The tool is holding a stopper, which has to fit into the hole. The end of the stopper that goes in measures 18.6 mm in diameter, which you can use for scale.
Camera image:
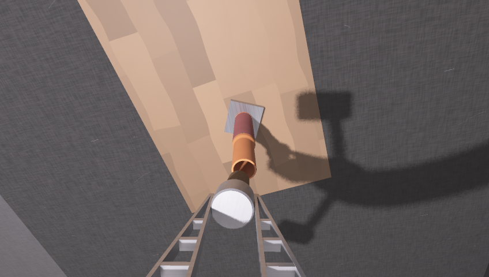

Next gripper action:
Swing the stopper's back end 4° to the right and 13° further from the camera, pivoting on its tip. Shift the stopper 4.2 mm to the right. Then slide it straight in.
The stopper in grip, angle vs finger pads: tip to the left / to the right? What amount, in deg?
Right, 4°
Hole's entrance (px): [244, 170]
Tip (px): [238, 180]
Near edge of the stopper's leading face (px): [239, 170]
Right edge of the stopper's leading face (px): [249, 181]
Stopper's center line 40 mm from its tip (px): [232, 206]
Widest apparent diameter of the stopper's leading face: 21 px
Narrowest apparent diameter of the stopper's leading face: 20 px
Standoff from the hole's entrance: 15.5 mm
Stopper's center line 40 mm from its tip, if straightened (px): [237, 219]
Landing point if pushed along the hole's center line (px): [239, 170]
